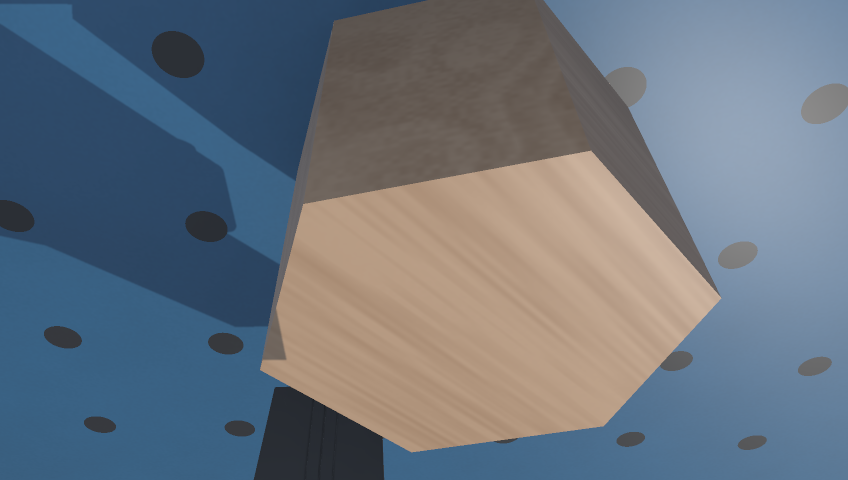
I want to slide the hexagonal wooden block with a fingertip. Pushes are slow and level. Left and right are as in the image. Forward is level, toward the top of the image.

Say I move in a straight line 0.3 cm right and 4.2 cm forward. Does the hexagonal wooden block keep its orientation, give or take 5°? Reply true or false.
false

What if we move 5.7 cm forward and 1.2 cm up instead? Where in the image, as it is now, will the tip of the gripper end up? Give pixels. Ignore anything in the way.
(274, 210)
